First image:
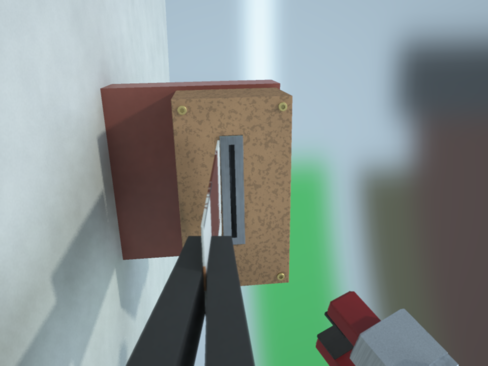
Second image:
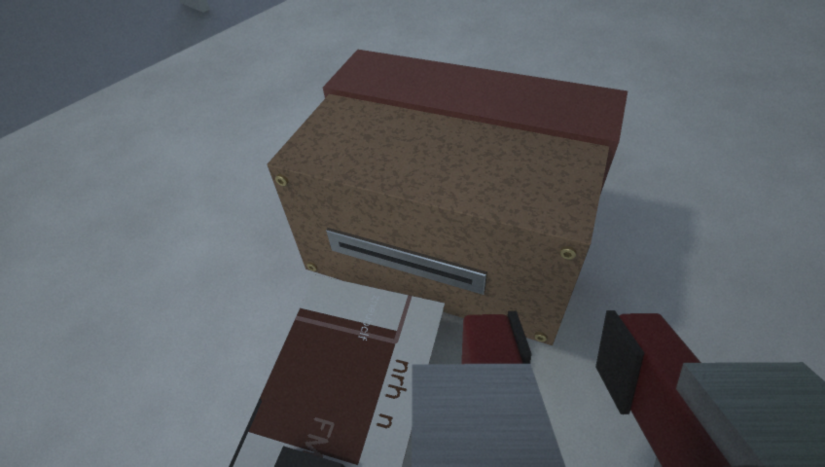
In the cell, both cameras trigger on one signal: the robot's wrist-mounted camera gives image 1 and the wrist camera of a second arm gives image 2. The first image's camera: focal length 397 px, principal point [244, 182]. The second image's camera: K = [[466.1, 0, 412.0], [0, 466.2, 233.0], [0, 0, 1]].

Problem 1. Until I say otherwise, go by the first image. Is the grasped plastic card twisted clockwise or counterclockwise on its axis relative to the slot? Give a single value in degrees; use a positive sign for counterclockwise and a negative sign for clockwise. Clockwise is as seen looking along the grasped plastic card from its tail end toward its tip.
-1
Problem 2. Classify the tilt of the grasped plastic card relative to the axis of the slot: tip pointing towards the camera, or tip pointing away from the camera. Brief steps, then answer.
Tip at [219, 188]
50 mm back along its center line: [213, 238]
If it were straight, that would be at [225, 227]
The difference has a component of 8.8 px away from the camera
At about 2.16 px/mm, that's 8.8 / 2.16 = 4.1 mm
Its tail end leans asin(4.1 / 50) = 5° that way, so its tip points towards the camera
So: towards
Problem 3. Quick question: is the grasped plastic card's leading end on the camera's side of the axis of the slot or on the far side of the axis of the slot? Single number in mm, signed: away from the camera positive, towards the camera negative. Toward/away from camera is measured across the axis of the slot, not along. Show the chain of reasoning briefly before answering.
The first image: tip at [219, 188], slot at [233, 193]
The second image: tip at [377, 288], slot at [402, 262]
Let g be the gap along the axis, d the offset away from the first image's camera, and s the offset to the right in the first image
s ≈ -6.7 mm
In the first image it looks -4.2 mm out along the axis: 0.35 g + 0.94 d + 0.04 s = -4.2
In the second image it looks 13.7 mm out along the axis: 0.84 g - 0.25 d - 0.48 s = 13.7
Solving: g = 10.1 mm, d = -7.9 mm
So: -7.9
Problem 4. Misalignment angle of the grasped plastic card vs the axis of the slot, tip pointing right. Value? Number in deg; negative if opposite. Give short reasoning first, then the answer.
Tip at [219, 188]
50 mm back along its center line: [213, 238]
If it were straight, that would be at [225, 227]
The difference has a component of 14.2 px left
At about 2.39 px/mm, that's 14.2 / 2.39 = 5.9 mm
Its tail end leans asin(5.9 / 50) = 7° that way, so its tip points right
So: 7
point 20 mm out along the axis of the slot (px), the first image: [236, 206]
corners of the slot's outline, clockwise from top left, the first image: [228, 144], [234, 144], [237, 237], [231, 238]
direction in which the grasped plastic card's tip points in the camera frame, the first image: [0.00, -0.41, 0.91]
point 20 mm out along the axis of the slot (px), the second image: [381, 303]
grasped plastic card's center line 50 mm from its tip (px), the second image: [332, 416]
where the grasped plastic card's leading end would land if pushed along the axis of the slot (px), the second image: [388, 269]
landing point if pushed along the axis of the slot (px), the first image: [218, 182]
